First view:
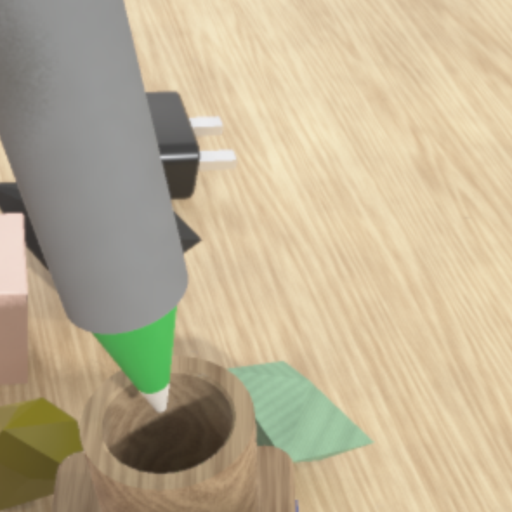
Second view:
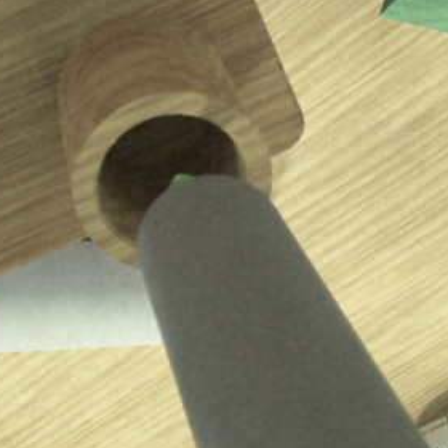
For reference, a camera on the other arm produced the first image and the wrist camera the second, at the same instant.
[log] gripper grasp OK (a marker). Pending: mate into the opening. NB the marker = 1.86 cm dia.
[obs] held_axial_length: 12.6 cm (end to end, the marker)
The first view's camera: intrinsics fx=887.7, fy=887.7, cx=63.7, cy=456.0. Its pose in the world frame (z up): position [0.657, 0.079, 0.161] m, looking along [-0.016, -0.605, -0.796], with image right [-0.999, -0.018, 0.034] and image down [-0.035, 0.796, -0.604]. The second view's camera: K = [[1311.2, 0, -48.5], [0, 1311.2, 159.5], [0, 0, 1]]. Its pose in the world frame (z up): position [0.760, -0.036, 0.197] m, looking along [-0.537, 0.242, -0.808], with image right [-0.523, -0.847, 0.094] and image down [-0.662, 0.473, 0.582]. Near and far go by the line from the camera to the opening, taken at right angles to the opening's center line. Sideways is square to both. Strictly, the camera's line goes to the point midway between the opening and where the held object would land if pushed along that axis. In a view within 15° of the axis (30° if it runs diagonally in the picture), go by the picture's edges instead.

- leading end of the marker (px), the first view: (160, 408)
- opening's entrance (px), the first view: (165, 419)
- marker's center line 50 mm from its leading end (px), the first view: (78, 136)
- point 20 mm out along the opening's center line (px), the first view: (151, 331)
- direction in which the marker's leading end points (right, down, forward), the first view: [0.28, 0.64, 0.71]
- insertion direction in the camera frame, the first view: [0.20, 0.61, 0.76]
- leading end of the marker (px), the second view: (180, 180)
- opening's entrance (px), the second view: (172, 184)
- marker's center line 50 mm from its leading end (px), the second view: (249, 329)
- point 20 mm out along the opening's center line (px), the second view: (194, 249)
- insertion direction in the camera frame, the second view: [0.01, -0.40, 0.91]
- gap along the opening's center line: 1.2 mm
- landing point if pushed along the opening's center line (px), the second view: (179, 176)
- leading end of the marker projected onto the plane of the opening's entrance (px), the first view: (161, 412)
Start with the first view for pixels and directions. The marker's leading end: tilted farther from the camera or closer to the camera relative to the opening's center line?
closer
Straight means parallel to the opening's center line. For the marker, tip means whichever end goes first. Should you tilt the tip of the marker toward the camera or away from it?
away
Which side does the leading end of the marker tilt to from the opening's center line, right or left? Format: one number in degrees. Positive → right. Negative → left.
5
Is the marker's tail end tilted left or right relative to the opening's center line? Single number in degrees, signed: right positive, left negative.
-5
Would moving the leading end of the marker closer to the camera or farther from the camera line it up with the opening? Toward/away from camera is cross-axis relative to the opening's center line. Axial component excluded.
closer
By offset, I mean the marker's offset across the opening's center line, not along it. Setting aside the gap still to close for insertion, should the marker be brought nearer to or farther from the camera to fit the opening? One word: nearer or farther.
nearer
